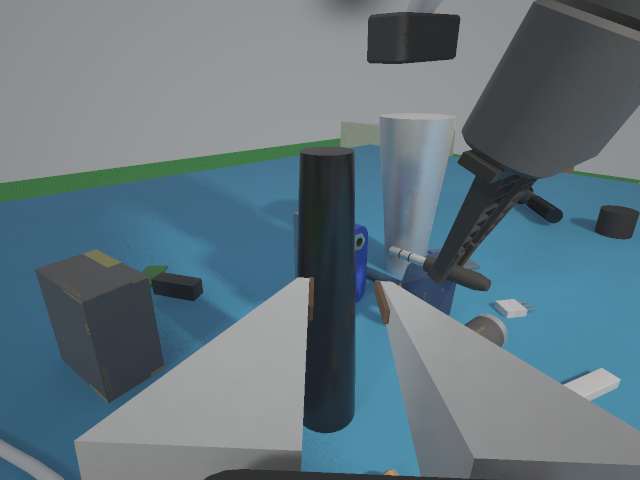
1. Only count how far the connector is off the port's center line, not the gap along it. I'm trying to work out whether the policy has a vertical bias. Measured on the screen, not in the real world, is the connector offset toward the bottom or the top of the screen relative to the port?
Top
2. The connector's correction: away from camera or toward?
Away from the camera.
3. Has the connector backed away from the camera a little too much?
No
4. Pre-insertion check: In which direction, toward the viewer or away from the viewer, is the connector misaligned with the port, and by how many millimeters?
Toward the viewer, 7.4 mm
